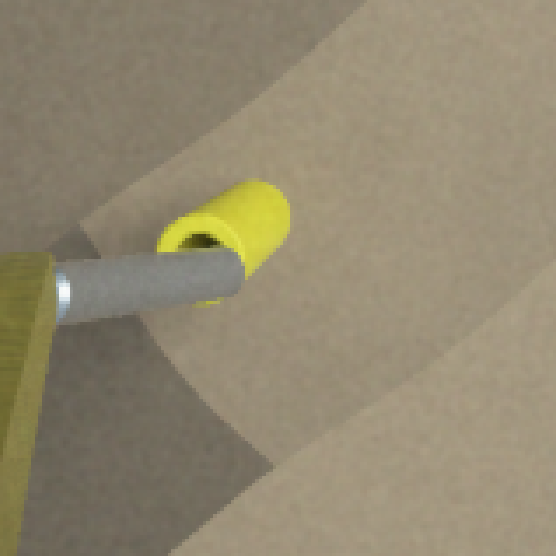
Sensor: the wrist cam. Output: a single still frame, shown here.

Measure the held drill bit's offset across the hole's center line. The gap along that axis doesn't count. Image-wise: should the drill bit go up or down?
Up
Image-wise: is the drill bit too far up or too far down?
Too far down
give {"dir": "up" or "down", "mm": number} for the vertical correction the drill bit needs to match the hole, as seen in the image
{"dir": "up", "mm": 0.8}
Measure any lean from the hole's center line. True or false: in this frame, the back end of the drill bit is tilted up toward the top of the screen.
True
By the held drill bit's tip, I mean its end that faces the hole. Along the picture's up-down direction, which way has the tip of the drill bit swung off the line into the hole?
Downward
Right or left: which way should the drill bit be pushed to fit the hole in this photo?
It should be pushed to the left.
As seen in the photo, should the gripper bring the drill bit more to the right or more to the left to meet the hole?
It should bring it more to the left.
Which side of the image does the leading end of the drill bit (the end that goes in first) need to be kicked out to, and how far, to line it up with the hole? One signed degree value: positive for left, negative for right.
20°
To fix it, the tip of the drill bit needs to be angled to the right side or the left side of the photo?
It needs to be angled to the left side.
